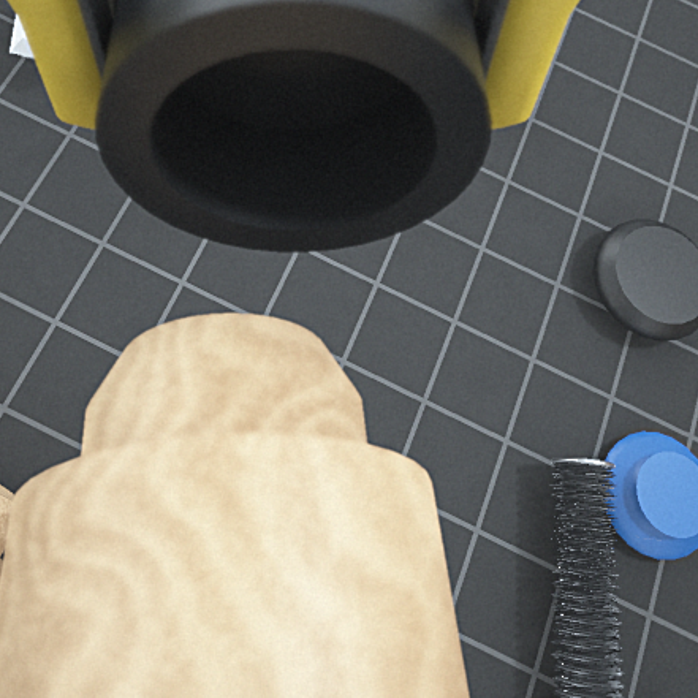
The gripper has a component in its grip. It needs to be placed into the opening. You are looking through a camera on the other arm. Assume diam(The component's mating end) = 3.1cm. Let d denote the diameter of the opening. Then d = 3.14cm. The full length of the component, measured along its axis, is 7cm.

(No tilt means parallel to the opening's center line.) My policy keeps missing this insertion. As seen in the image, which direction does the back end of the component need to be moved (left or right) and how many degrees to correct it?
Left, 4 degrees
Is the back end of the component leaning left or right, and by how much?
Right, 4°
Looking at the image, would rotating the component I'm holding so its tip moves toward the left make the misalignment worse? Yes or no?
Yes
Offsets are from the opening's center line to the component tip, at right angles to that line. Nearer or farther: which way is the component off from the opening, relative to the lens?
Farther
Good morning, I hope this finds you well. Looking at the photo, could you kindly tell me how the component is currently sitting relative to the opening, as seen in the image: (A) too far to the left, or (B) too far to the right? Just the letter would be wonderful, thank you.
A
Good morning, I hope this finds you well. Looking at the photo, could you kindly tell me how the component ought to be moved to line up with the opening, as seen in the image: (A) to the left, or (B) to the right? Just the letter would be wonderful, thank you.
B
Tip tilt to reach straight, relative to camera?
3° toward the camera.
